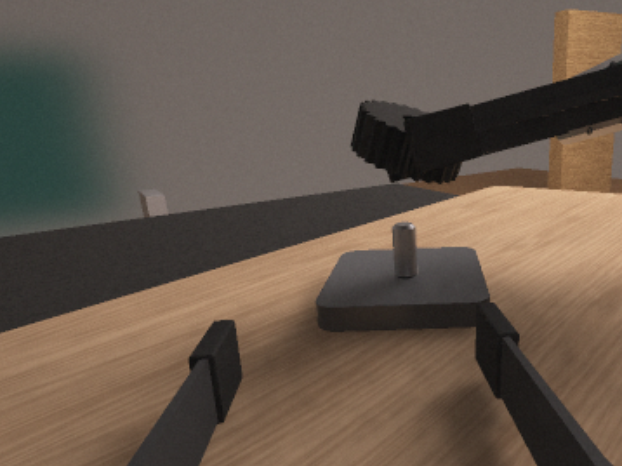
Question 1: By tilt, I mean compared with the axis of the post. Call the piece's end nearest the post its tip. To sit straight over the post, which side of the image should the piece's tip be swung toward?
Right

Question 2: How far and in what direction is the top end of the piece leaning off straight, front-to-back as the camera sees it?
12° toward the camera

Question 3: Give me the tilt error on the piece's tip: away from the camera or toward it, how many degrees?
Away from the camera, 12°

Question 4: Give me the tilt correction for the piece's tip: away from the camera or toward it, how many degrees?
Toward the camera, 12°

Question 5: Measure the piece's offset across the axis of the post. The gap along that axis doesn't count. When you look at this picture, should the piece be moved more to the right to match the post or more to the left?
left

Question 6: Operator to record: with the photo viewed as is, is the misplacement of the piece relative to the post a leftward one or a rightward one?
Rightward

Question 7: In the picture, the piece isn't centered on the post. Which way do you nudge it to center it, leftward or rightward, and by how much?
Leftward, 2.6 mm
